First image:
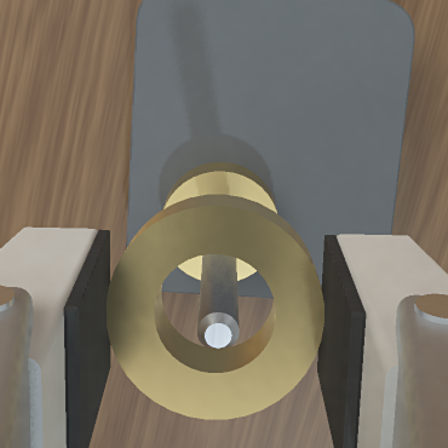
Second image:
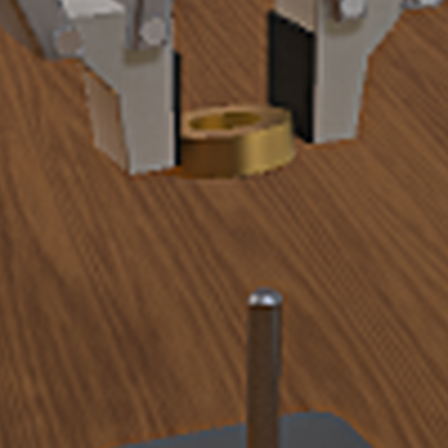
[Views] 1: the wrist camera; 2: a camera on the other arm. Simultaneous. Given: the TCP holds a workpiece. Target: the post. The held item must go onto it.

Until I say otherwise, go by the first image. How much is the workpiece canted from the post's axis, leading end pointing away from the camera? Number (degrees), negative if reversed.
8
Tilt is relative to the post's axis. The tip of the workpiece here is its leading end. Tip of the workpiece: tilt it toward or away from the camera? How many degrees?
Toward, 8°
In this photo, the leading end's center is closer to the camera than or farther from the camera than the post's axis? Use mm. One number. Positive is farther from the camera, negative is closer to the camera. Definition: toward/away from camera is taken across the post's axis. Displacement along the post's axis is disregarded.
-15.7
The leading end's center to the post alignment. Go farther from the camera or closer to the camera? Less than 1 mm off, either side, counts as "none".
Farther
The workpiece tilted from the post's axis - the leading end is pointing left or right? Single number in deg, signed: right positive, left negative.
2
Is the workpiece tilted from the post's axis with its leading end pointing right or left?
Right
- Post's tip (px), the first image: (218, 335)
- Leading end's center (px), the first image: (217, 293)
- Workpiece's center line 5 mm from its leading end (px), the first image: (215, 306)
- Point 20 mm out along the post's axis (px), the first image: (216, 414)
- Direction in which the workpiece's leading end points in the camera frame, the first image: [0.02, -0.08, 1.00]
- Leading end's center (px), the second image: (227, 162)
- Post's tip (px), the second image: (265, 292)
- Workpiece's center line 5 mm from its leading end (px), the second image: (225, 134)
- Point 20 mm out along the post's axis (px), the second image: (267, 185)
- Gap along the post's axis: 19.2 mm
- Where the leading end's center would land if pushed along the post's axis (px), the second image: (227, 261)
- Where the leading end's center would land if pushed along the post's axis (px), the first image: (218, 235)
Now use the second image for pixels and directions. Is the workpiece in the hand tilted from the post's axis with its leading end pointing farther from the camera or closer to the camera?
Closer
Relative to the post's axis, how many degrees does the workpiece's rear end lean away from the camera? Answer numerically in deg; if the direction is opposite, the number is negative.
6
